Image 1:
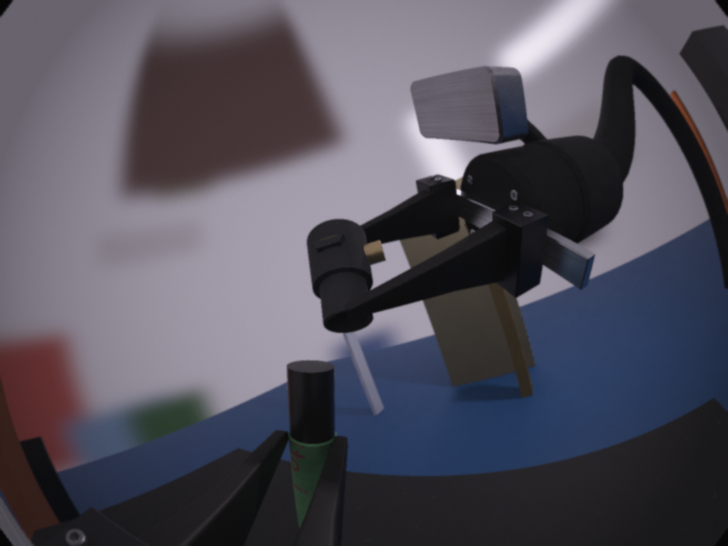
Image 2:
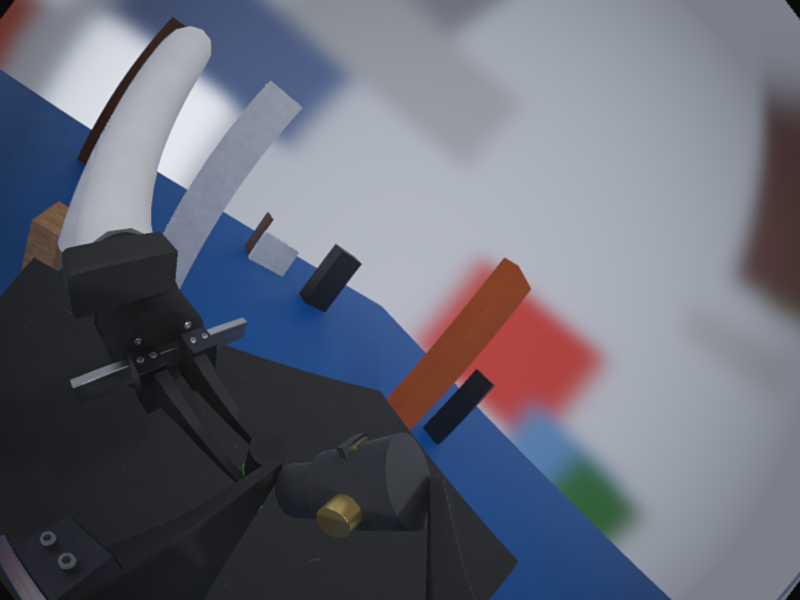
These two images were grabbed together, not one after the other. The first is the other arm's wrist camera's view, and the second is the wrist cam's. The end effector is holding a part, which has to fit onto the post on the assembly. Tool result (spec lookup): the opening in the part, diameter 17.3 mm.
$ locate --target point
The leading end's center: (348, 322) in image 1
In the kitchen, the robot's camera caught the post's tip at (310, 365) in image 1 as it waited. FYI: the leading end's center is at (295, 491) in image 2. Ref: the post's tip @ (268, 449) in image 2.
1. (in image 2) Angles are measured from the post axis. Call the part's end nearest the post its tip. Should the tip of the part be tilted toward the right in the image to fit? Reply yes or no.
yes

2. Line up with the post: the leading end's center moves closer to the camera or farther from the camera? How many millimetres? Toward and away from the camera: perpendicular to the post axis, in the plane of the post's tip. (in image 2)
16.4 mm farther

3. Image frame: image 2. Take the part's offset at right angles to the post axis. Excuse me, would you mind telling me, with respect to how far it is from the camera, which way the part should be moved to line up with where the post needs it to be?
Farther from the camera
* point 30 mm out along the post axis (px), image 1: (311, 275)
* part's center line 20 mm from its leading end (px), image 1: (342, 281)
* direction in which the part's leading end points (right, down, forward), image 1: [0.17, 0.79, -0.59]
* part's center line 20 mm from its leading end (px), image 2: (341, 489)
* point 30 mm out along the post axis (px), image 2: (283, 413)
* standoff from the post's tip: 12.9 mm
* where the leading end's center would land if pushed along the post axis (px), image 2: (288, 500)
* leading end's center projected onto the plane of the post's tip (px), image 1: (348, 354)
